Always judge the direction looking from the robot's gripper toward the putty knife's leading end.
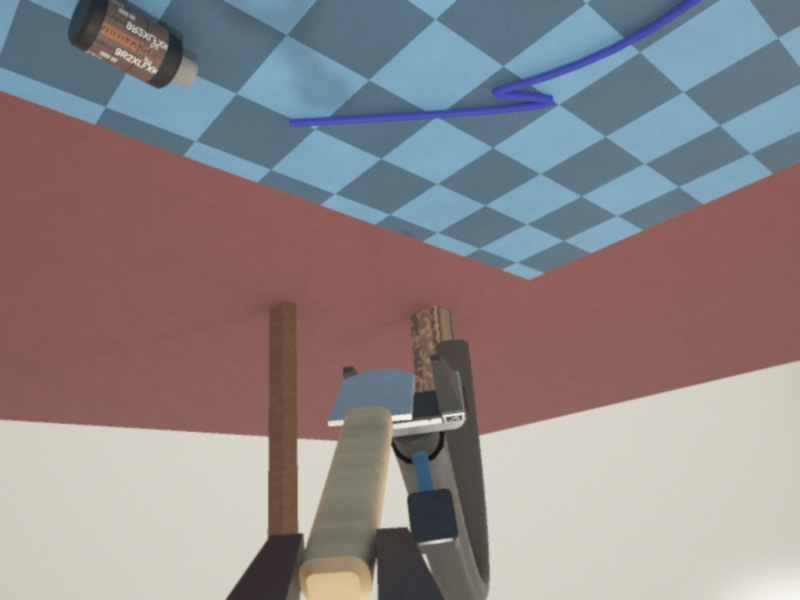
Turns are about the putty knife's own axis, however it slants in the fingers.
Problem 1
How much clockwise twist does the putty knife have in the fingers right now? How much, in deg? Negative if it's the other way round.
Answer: -5
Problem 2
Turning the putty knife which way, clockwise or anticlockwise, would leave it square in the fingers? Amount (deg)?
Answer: clockwise, 5°
